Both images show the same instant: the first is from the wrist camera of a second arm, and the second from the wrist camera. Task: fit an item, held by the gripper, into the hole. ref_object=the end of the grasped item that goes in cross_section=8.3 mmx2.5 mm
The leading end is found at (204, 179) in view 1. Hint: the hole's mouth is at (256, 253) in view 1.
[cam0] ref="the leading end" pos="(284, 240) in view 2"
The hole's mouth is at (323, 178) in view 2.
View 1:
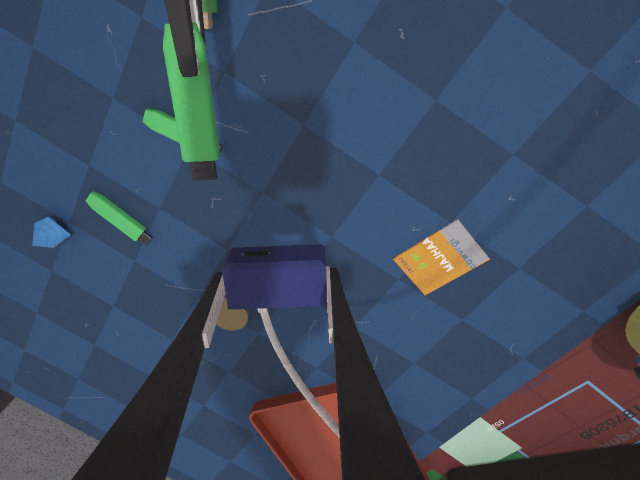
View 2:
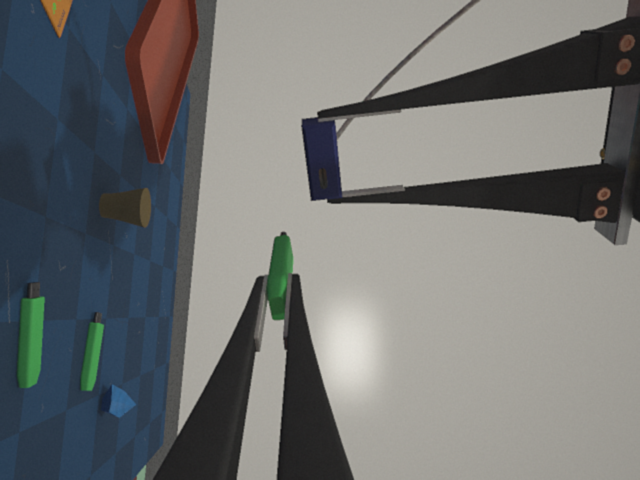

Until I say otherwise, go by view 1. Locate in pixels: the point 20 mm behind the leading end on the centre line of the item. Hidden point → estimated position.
(195, 118)
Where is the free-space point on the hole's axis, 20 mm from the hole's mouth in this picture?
(249, 194)
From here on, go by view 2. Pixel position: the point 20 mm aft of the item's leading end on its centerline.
(282, 265)
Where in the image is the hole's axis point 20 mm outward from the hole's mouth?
(324, 195)
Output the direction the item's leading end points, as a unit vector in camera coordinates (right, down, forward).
[-0.02, -0.43, 0.90]
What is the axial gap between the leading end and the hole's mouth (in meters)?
0.0194
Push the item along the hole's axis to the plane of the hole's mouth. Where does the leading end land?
(287, 220)
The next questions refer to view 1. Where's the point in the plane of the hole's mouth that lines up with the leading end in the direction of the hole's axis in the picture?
(213, 231)
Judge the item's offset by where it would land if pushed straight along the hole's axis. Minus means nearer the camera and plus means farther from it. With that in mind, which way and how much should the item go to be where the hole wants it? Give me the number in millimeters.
-20.4 mm
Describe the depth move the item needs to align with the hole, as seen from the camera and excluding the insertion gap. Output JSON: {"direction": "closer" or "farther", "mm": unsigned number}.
{"direction": "closer", "mm": 20.4}
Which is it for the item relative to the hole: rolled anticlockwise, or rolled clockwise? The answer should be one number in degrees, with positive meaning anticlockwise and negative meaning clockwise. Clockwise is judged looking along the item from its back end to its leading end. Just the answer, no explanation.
+1
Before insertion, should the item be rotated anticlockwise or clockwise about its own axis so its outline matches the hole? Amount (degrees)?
1 deg clockwise
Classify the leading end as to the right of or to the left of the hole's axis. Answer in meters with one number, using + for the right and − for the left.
-0.0129
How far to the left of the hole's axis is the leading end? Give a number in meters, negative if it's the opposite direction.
+0.0129
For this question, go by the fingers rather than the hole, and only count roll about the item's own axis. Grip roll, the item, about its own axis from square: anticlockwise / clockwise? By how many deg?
4 deg anticlockwise
